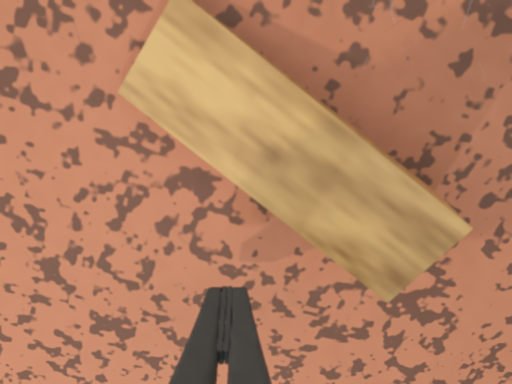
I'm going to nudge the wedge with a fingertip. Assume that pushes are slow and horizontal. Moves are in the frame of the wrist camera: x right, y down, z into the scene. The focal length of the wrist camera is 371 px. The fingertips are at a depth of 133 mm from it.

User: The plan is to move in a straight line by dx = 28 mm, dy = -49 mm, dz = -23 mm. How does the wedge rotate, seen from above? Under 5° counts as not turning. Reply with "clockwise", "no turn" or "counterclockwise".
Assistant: clockwise
